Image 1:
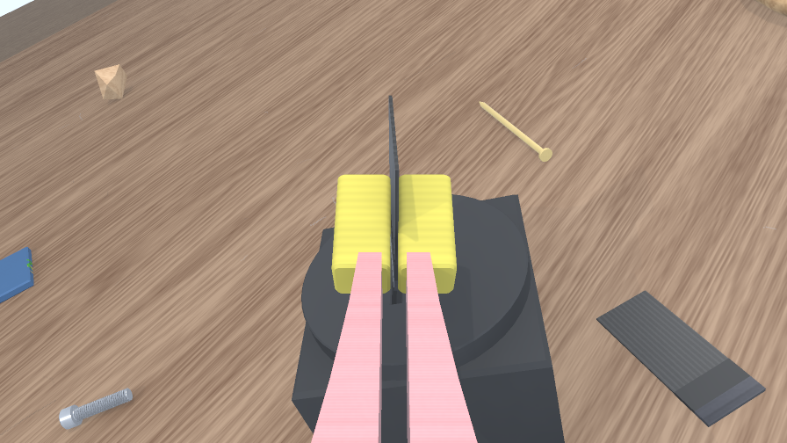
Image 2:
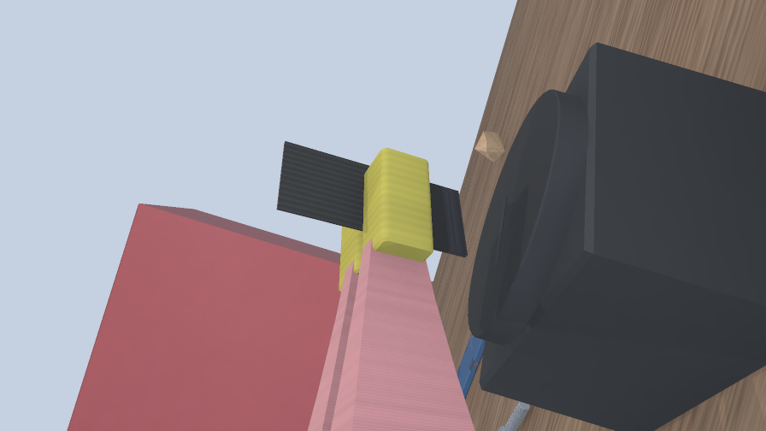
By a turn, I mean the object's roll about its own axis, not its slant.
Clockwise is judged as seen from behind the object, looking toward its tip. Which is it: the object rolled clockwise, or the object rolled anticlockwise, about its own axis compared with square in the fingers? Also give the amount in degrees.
4° anticlockwise
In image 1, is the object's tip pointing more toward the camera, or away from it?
away
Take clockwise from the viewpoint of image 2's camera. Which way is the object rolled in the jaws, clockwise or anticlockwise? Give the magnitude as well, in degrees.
4° anticlockwise
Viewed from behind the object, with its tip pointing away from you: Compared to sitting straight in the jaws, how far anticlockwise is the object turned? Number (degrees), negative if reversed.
4
